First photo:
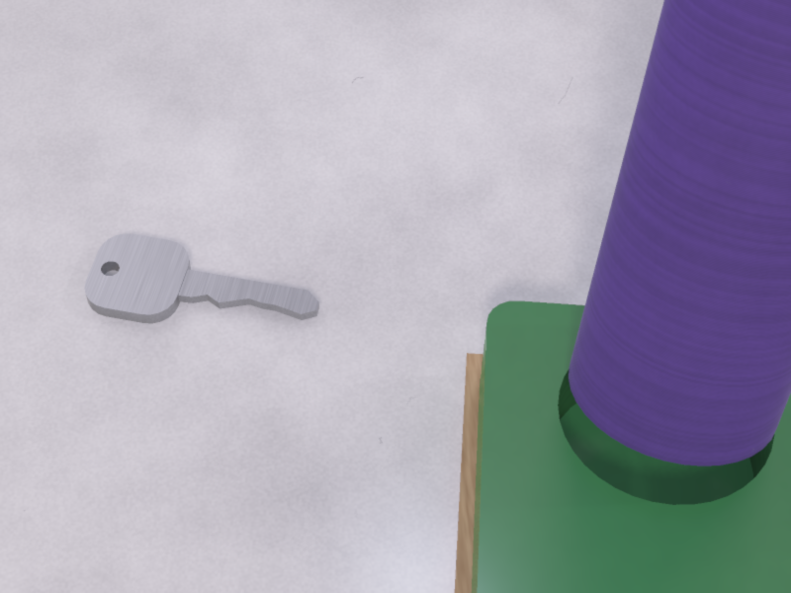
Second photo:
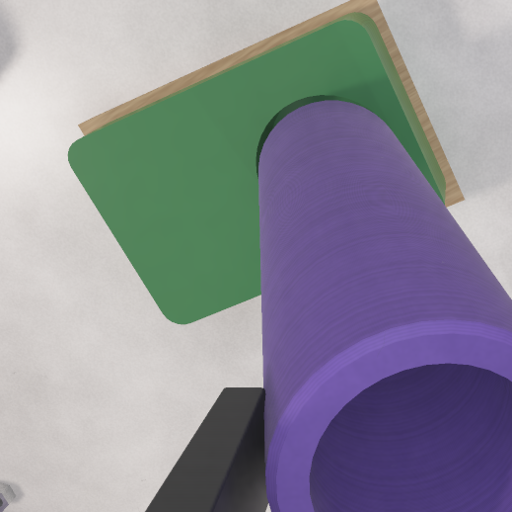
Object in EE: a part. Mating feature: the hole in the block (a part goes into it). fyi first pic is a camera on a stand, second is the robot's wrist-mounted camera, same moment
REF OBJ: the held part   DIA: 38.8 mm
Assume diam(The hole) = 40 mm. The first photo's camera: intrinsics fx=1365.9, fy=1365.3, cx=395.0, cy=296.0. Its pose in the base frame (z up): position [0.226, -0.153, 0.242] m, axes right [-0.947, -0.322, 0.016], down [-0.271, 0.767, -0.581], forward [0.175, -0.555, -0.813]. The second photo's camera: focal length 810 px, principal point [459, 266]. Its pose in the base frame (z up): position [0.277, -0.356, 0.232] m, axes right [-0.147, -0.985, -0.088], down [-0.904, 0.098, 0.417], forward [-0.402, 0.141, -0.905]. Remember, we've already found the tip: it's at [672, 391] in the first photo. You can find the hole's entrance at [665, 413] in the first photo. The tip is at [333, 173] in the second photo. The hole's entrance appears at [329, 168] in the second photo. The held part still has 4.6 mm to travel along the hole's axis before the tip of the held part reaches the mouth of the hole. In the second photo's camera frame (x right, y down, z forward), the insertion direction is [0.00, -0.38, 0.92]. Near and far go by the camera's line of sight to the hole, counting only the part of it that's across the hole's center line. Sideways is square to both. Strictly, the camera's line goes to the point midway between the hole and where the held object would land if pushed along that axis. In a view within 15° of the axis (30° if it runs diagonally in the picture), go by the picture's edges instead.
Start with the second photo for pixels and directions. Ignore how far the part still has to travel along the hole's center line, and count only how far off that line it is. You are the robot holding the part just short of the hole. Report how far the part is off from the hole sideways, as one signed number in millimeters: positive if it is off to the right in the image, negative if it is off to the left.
+1.4 mm

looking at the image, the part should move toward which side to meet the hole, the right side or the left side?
the left side

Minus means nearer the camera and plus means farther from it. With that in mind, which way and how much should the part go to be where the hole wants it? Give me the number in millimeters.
+0.9 mm

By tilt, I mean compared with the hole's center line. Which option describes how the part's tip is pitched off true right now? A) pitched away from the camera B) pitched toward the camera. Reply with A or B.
A

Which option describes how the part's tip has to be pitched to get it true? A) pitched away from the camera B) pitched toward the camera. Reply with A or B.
B

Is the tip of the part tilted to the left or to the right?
The tip is tilted to the left.

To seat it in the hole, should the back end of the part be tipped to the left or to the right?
left
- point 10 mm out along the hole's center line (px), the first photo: [675, 380]
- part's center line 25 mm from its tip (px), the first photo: [708, 282]
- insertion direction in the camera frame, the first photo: [-0.02, 0.66, 0.75]
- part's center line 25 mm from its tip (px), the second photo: [342, 200]
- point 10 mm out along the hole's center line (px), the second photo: [323, 178]
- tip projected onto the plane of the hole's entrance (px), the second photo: [335, 168]
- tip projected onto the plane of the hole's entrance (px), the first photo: [668, 406]
